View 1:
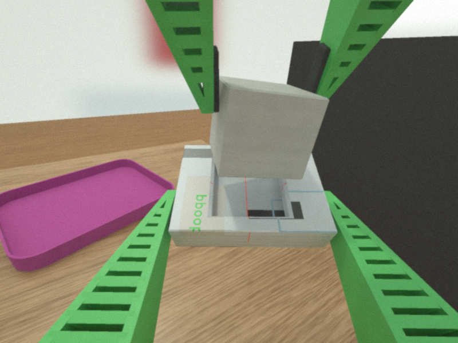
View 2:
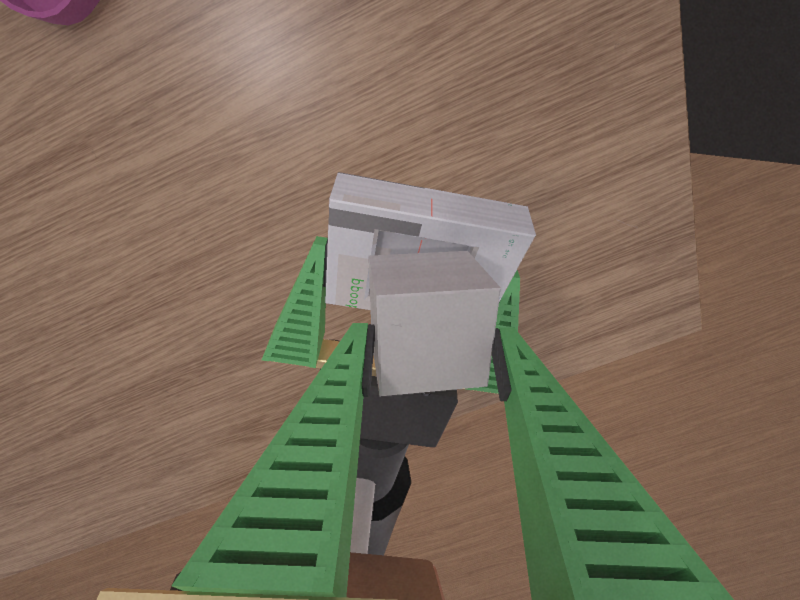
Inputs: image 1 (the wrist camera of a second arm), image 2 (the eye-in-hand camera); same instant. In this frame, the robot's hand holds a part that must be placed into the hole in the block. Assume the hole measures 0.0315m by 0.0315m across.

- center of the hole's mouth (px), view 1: (248, 183)
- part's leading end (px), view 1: (250, 159)
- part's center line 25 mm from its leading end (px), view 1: (263, 95)
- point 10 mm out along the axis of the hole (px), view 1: (250, 168)
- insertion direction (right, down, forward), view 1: [0.01, 0.63, 0.77]
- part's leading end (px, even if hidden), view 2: (417, 297)
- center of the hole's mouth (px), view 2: (416, 276)
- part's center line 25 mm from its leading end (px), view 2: (434, 338)
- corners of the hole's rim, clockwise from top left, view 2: (378, 233), (474, 249), (448, 311), (367, 298)
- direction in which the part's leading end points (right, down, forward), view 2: [-0.13, -0.45, 0.88]
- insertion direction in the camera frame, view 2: [0.07, -0.74, 0.67]
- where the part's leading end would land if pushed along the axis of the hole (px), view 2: (418, 270)
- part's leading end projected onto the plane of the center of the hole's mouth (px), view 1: (248, 178)

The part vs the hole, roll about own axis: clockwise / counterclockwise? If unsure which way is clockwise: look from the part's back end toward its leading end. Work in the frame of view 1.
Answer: counterclockwise

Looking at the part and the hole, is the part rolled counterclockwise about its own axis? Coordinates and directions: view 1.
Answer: yes

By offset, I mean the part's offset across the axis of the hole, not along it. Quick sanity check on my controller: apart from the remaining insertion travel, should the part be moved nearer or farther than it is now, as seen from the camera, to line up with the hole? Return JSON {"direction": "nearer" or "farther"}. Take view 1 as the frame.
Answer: {"direction": "nearer"}

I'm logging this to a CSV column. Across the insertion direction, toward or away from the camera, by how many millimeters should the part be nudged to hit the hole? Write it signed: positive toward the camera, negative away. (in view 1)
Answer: 2.6

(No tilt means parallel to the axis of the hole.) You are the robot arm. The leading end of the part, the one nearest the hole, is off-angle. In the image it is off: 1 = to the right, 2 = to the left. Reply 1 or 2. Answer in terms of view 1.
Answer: 2

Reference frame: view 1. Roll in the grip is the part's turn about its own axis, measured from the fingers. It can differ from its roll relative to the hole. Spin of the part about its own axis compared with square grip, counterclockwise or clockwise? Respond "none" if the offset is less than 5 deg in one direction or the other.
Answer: none

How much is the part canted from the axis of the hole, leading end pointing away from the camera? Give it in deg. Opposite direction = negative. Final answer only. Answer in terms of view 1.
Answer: -23

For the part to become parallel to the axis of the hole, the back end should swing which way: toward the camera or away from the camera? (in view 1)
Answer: toward
